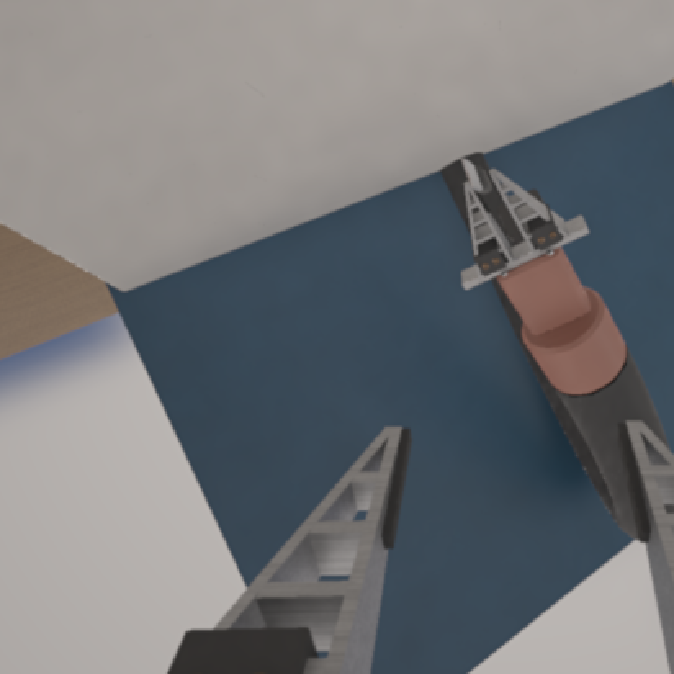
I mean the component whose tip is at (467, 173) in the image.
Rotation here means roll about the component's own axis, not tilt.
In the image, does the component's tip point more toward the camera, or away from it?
toward
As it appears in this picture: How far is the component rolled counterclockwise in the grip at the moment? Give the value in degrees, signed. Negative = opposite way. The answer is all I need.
-6
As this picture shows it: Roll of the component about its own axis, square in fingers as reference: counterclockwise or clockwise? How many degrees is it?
6° clockwise
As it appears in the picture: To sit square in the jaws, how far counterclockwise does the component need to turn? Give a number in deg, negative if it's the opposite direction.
6
